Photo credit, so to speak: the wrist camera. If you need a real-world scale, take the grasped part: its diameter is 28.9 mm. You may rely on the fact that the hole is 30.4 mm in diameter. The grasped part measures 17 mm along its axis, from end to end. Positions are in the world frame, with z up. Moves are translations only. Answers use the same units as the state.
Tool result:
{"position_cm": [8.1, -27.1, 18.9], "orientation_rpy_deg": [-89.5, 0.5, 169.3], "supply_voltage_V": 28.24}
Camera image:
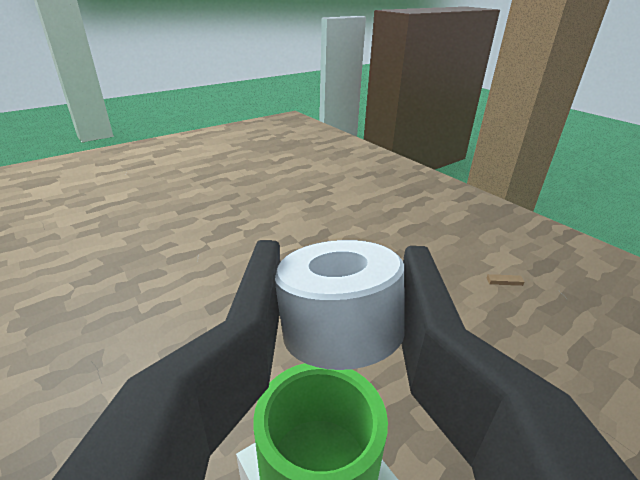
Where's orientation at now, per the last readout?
[-89.5, 0.5, 169.3]

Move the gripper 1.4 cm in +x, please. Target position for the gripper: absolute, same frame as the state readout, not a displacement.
[9.5, -27.1, 18.9]
